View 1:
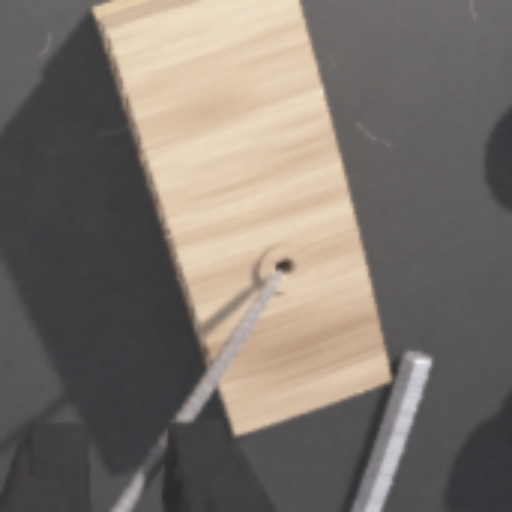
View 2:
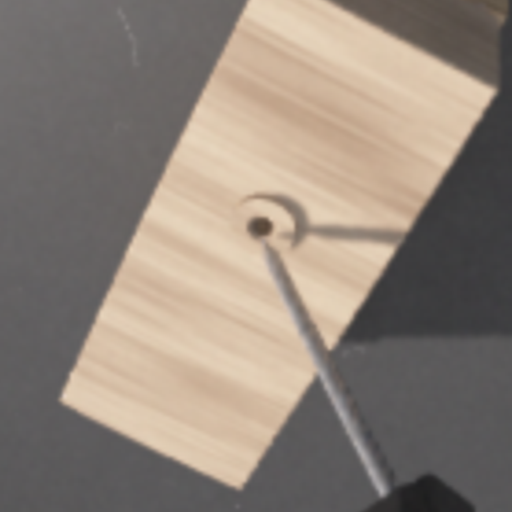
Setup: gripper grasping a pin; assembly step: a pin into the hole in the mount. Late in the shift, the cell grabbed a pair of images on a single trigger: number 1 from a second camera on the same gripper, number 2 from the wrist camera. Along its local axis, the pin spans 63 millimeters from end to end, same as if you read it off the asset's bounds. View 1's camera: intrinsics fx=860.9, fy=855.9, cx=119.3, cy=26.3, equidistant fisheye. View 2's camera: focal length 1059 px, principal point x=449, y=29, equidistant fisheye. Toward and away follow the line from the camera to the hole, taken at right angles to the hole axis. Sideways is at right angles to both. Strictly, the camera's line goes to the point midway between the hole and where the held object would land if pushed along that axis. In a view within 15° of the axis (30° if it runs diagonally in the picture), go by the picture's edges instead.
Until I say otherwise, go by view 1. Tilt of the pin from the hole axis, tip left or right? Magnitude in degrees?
31° right
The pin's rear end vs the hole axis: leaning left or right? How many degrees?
31° left
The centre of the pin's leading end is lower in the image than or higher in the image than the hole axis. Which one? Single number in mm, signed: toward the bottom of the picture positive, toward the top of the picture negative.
-0.4
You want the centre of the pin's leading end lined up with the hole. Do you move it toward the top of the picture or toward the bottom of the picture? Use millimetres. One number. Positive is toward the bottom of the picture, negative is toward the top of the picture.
0.4
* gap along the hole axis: 1.2 mm
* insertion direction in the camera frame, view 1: [-0.06, -0.11, 0.99]
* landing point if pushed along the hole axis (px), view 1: x=279, y=267
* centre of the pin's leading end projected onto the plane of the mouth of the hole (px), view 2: x=265, y=235
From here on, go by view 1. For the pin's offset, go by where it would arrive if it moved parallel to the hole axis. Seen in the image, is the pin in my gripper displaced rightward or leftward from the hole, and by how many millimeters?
Leftward, 0.9 mm
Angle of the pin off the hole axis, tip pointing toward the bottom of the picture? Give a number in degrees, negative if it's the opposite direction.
-10
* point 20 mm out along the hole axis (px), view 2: x=225, y=322
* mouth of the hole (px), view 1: x=284, y=269
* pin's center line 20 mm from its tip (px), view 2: x=322, y=359
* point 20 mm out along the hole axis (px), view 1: x=317, y=321
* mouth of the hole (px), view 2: x=262, y=228
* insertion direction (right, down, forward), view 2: [0.05, -0.34, 0.94]
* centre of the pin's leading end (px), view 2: x=263, y=240
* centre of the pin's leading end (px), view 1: x=280, y=269
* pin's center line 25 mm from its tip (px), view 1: x=223, y=359
